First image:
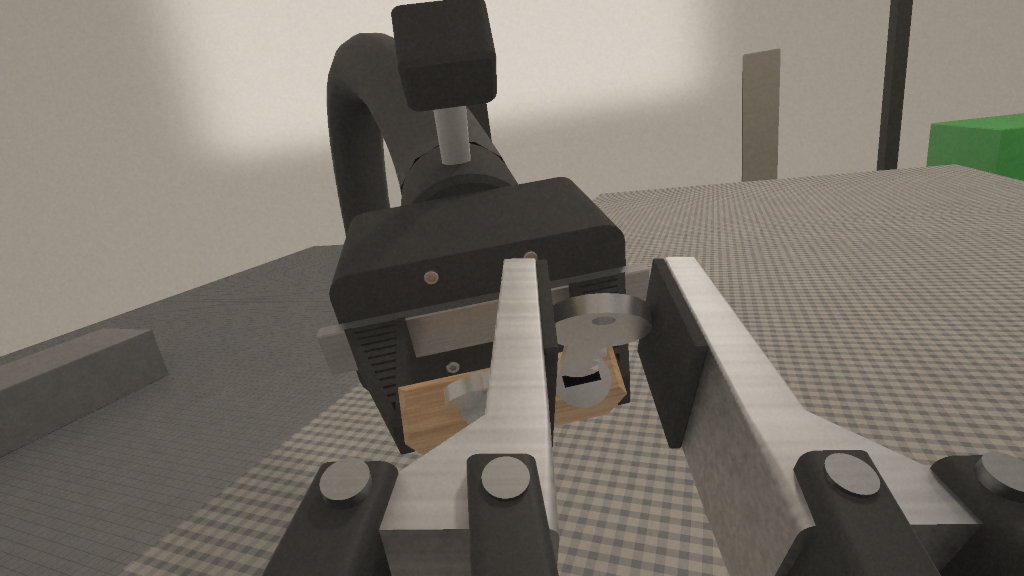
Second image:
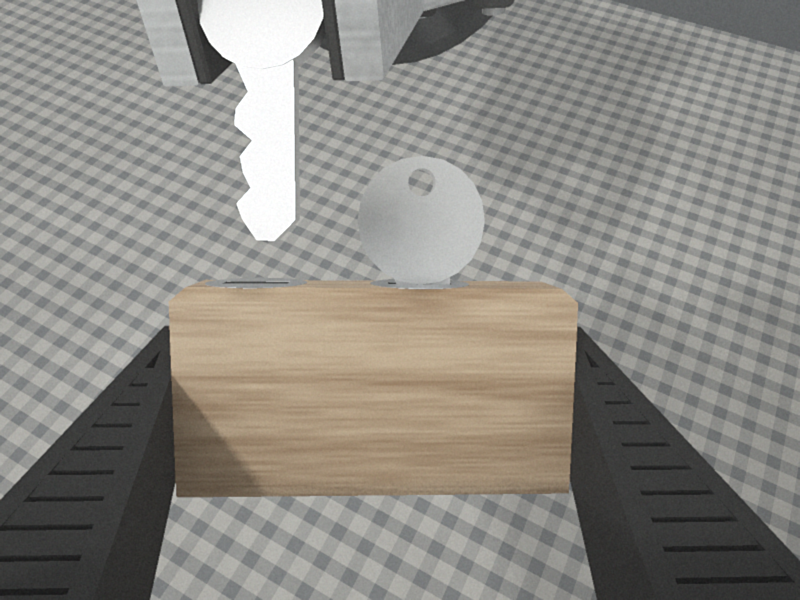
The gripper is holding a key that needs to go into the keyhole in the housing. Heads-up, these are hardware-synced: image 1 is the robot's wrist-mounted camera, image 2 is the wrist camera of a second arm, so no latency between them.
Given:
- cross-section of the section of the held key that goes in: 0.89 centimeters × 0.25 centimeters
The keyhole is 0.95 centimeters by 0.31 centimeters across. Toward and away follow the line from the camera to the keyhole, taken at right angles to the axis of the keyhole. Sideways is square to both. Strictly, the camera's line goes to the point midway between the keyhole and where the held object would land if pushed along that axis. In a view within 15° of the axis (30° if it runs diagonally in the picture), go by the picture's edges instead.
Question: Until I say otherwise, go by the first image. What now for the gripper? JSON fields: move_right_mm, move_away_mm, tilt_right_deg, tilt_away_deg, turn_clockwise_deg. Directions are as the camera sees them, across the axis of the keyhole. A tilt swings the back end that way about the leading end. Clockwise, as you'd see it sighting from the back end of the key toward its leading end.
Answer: {"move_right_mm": 1.7, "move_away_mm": 1.0, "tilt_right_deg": 0, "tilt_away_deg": 0, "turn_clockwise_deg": -12}
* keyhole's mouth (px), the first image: (581, 378)
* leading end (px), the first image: (576, 371)
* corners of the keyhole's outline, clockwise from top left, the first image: (561, 376), (597, 368), (601, 379), (565, 388)
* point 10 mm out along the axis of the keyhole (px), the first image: (586, 367)
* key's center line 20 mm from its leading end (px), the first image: (587, 345)
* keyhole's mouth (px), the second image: (256, 282)
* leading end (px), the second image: (268, 239)
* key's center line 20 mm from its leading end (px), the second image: (266, 99)
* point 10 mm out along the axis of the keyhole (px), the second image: (255, 215)
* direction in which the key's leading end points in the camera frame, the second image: [-0.01, 0.99, 0.14]
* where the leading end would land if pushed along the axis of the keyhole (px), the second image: (269, 283)
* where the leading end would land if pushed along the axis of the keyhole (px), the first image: (573, 378)
